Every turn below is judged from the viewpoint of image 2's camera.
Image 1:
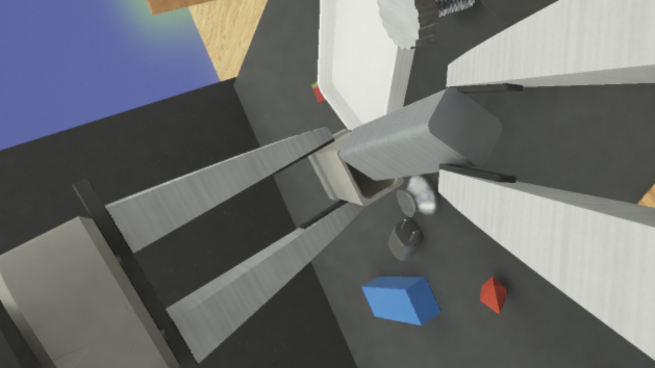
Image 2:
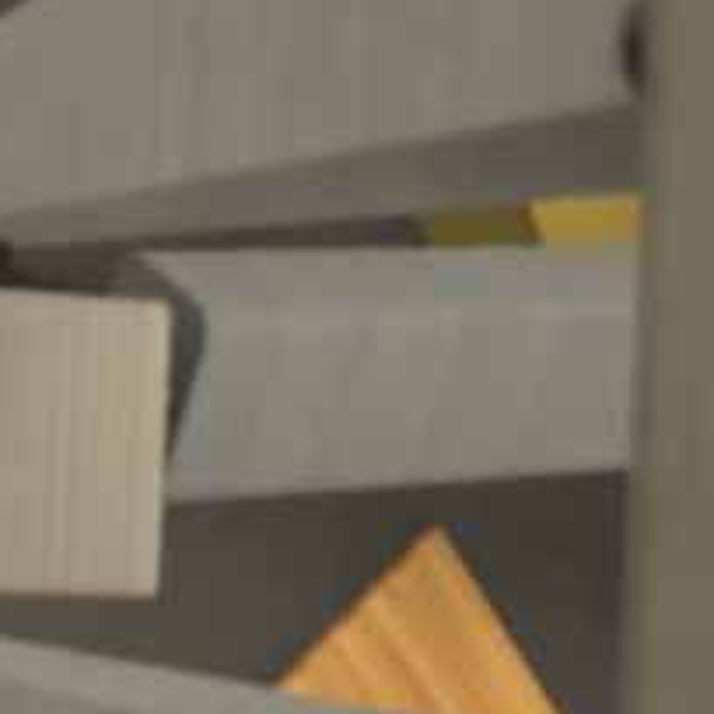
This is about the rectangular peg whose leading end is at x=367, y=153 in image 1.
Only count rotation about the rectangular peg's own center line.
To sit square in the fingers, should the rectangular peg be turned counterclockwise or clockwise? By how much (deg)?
Clockwise, 29°
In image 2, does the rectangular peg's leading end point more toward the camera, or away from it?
Toward
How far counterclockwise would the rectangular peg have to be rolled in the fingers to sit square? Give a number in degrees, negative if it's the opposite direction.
-29
